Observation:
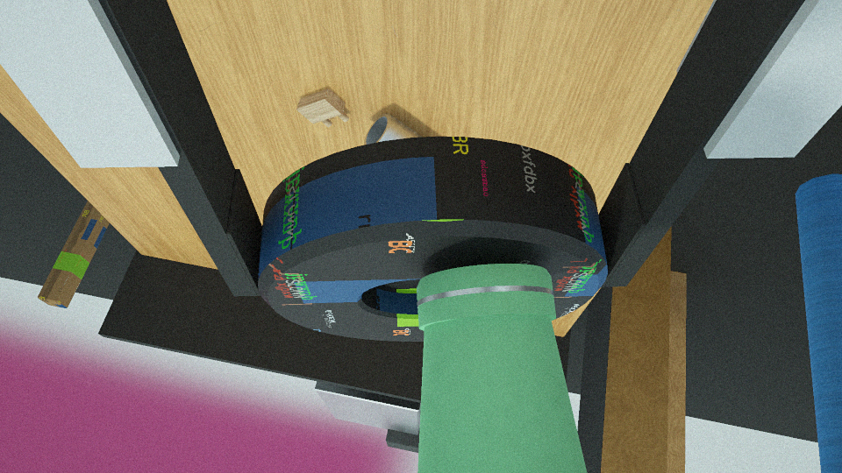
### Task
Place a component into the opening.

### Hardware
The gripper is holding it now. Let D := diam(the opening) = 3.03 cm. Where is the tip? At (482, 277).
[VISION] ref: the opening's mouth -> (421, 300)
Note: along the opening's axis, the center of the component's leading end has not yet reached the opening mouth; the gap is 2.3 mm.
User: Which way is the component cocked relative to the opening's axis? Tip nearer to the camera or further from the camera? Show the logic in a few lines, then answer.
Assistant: If it were straight, the component would be seen about 70° from end-on
It's seen about 79° from end-on
Its rear end leans 79 - 70 = 9° further from the camera, so its tip points nearer to the camera
Answer: Nearer
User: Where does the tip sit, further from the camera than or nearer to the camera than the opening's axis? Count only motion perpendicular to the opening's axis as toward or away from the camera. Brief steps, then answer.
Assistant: Tip at (482, 277), opening at (421, 300)
Gap along the axis ≈ 2.3 mm
Pushed straight in, it lands at (482, 267)
Its miss has a component of 29.5 px nearer to the camera
Scale that way ≈ 1.39 px/mm
Offset = 29.5 / 1.39 = 21.2 mm
Answer: Nearer
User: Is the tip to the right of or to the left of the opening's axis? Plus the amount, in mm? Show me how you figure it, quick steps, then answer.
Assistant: Tip at (482, 277), opening at (421, 300)
Gap along the axis ≈ 2.3 mm
Pushed straight in, it lands at (482, 267)
Its miss has a component of 62.4 px to the right
Scale that way ≈ 4.23 px/mm
Offset = 62.4 / 4.23 = 14.8 mm
Answer: Right, 14.8 mm
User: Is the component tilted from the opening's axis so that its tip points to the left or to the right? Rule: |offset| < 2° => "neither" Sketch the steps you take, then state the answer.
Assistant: Tip at (482, 277)
30 mm back along its center line: (496, 421)
If it were straight, that would be at (494, 420)
The difference has a component of 2.7 px to the right
At about 4.98 px/mm, that's 2.7 / 4.98 = 0.5 mm
Its rear end leans asin(0.5 / 30) = 1° that way, so its tip points to the left
Answer: neither
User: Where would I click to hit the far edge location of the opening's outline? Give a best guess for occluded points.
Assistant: (424, 317)
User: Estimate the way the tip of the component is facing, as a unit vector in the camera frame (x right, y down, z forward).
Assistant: [-0.06, -0.96, 0.27]
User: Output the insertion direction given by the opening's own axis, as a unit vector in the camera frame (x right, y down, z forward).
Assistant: [-0.04, -0.91, 0.41]
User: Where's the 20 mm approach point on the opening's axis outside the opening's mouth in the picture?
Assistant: (424, 380)
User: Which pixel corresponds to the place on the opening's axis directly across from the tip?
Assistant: (421, 309)
